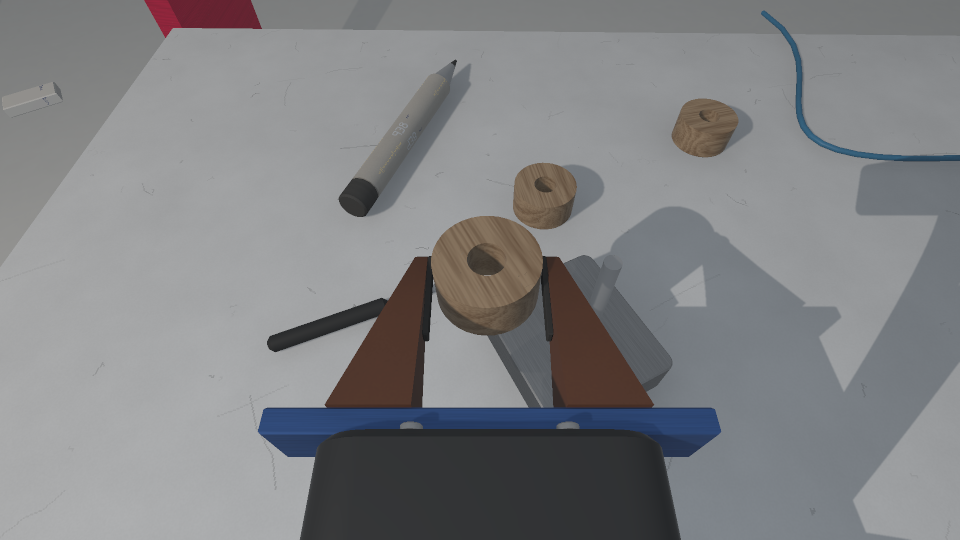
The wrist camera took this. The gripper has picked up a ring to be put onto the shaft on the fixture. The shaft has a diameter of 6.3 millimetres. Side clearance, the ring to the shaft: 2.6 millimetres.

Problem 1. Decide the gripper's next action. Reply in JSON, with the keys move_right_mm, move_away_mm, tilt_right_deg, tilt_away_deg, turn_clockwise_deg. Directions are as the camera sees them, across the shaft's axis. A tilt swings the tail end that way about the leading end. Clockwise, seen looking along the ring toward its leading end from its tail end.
{"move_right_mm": 37.8, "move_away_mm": 22.1, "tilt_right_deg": 1, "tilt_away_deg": 1, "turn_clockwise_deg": 0}
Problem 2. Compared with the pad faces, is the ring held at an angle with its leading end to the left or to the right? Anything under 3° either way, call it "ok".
ok
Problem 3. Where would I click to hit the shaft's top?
[613, 262]
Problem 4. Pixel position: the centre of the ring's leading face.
[487, 290]
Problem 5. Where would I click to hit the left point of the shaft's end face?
[603, 260]
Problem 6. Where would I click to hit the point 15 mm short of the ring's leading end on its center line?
[486, 263]
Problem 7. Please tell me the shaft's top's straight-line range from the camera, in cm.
16.8 cm
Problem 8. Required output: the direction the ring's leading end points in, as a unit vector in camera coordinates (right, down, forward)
[0.02, 0.55, 0.83]
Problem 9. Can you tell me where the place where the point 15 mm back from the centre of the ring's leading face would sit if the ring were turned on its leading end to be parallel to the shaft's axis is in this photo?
[487, 262]
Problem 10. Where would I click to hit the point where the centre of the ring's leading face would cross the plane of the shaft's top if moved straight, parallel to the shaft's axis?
[487, 294]
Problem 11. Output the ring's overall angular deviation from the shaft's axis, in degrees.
2°
